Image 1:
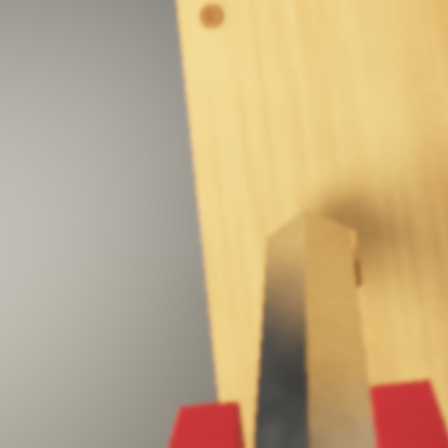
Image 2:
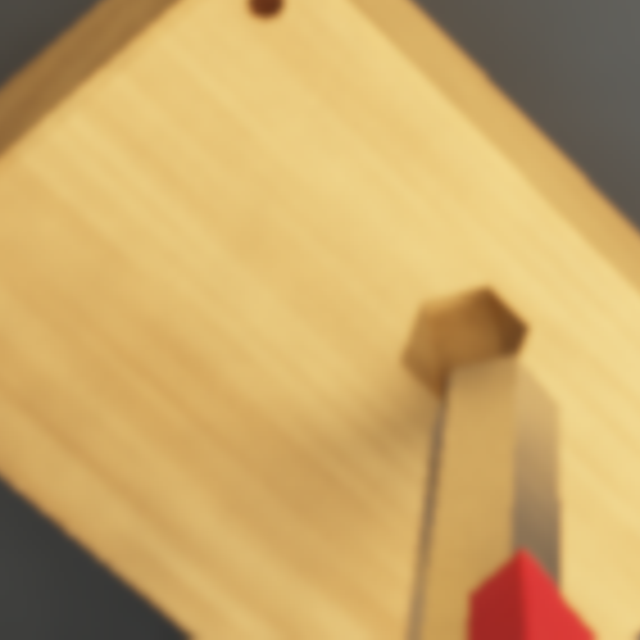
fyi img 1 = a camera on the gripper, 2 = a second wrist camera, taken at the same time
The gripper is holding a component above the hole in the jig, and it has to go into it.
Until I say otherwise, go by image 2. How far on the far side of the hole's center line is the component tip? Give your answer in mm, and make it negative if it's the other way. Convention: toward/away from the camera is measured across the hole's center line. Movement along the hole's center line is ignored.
2.6

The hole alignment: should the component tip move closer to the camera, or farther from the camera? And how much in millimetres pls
2.6 mm closer

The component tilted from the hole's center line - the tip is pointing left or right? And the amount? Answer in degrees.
8° right

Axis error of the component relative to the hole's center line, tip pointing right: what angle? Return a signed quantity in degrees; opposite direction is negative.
8

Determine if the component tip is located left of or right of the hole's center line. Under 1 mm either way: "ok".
Right

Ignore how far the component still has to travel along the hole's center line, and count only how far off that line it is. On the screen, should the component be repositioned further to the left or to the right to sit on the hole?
It should be repositioned further to the left.

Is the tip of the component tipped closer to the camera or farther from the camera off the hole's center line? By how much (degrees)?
12° farther
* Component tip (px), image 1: (310, 254)
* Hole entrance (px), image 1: (316, 262)
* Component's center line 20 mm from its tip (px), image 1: (313, 333)
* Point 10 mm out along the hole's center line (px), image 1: (314, 279)
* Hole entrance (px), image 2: (465, 344)
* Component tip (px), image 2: (496, 415)
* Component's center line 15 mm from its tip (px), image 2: (491, 494)
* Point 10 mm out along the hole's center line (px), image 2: (477, 405)
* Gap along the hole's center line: 9.0 mm
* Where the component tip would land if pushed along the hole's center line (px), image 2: (484, 361)
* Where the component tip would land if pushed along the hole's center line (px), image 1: (312, 241)

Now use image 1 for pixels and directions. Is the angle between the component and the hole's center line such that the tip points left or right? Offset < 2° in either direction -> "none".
Left
